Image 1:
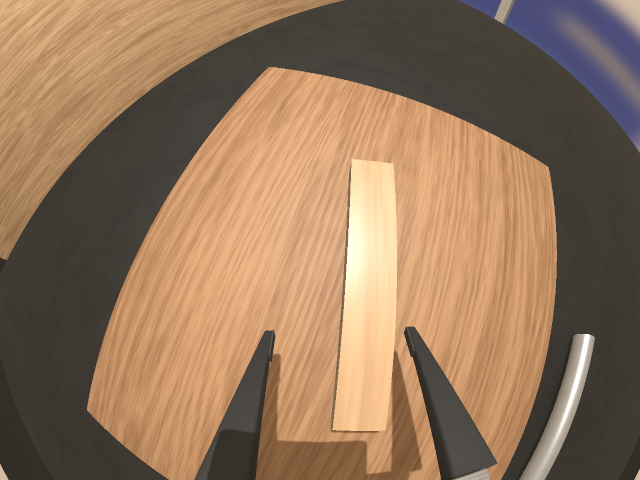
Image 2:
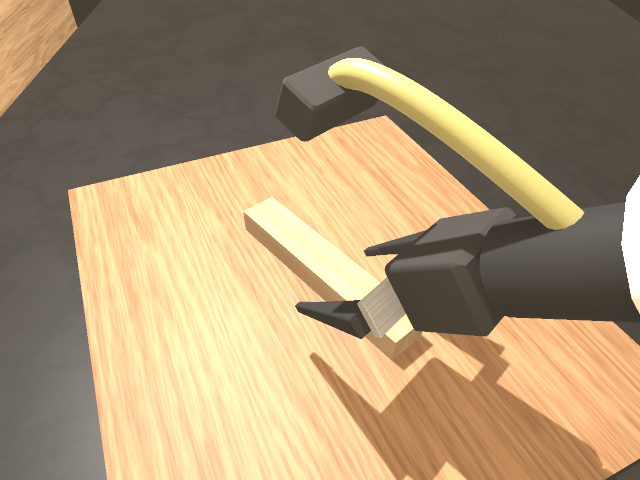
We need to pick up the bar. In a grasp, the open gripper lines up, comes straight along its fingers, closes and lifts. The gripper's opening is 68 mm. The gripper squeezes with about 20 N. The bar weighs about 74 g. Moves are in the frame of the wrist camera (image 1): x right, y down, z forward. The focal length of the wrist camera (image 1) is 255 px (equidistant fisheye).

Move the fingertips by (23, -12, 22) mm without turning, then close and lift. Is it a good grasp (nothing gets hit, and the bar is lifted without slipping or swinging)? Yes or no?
Yes
